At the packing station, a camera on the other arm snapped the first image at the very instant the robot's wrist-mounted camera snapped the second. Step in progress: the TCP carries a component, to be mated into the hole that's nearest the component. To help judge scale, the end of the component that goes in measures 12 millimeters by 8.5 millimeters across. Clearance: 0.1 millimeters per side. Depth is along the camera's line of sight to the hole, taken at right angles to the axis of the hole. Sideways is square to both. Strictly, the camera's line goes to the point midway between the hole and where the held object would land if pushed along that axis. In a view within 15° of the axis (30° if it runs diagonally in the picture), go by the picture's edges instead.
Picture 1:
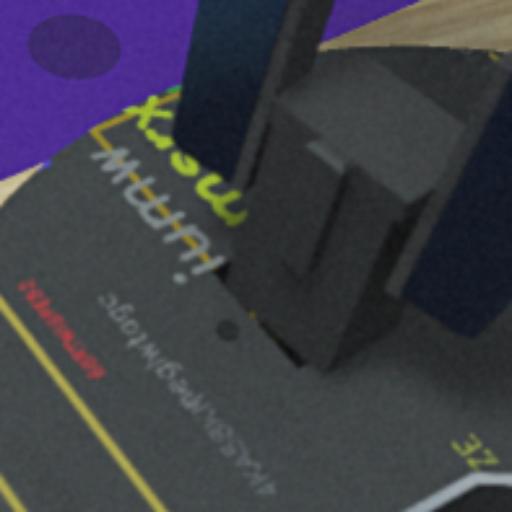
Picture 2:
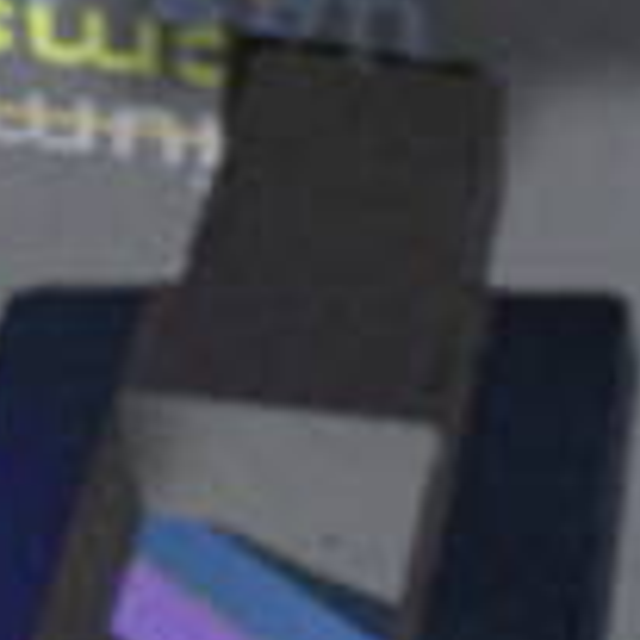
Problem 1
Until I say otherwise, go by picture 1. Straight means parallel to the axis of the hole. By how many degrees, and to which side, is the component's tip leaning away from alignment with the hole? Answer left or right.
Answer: 3 degrees, right
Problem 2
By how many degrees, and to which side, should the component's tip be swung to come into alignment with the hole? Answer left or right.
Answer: 3 degrees, left
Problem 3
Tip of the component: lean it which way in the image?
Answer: Left
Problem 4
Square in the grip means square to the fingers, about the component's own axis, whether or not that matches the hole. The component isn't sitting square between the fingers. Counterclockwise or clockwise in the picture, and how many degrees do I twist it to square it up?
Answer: Counterclockwise, 8°
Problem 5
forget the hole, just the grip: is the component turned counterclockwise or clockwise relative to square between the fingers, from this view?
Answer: clockwise
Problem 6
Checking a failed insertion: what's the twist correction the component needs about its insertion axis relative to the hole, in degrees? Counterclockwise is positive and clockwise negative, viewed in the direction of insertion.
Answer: -6°
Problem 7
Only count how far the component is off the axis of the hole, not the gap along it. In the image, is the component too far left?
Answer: No
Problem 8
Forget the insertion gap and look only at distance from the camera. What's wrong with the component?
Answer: Too close to the camera.
